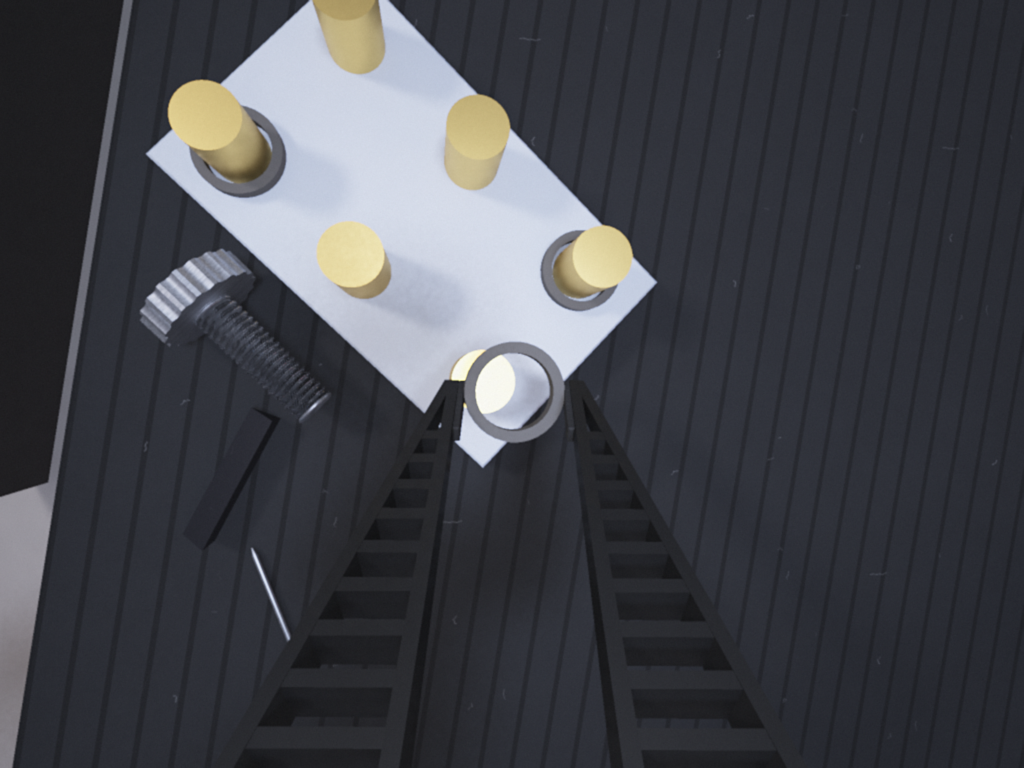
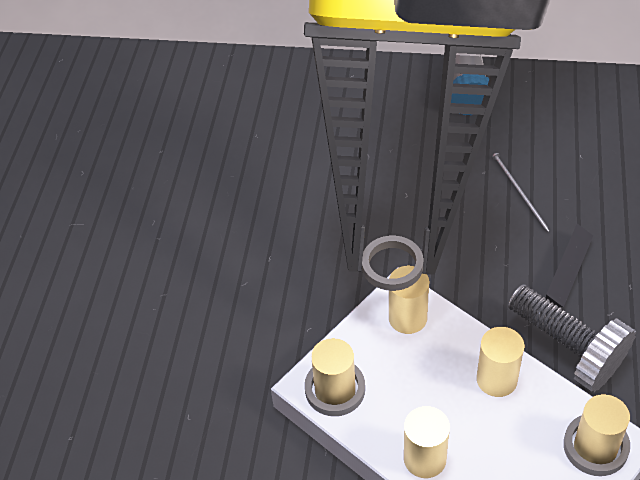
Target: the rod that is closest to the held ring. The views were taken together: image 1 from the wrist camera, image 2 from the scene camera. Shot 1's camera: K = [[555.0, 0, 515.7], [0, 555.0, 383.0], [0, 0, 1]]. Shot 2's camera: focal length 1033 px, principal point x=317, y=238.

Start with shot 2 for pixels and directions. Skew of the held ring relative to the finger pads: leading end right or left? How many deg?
right, 8 degrees

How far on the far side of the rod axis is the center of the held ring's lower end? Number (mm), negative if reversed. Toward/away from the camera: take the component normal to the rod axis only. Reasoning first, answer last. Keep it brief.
Leading end at x=392, y=266, rod at x=408, y=281
Gap along the axis ≈ 10.1 mm
Pushed straight on, it lands at x=392, y=278
Its miss has a component of 3.1 px away from the camera
Scale that way ≈ 1.6 px/mm
Offset = 3.1 / 1.6 = 1.9 mm
Final answer: 1.9

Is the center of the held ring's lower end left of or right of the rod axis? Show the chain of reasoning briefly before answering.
Leading end at x=392, y=266, rod at x=408, y=281
Gap along the axis ≈ 10.1 mm
Pushed straight on, it lands at x=392, y=278
Its miss has a component of 16.5 px left
Scale that way ≈ 1.98 px/mm
Offset = 16.5 / 1.98 = 8.3 mm
Final answer: left
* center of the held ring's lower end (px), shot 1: x=512, y=391
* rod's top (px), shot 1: x=483, y=381
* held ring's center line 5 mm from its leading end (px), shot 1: x=514, y=391
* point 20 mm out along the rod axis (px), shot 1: x=489, y=383
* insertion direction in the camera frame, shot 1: [-0.15, -0.03, 0.99]
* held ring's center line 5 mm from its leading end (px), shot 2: x=392, y=260
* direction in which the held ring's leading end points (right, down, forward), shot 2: [0.05, 0.62, 0.78]
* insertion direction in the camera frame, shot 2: [0.05, 0.62, 0.78]
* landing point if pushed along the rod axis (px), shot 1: x=508, y=389

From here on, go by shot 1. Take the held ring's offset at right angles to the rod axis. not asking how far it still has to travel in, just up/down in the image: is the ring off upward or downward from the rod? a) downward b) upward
a

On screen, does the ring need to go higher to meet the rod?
Yes
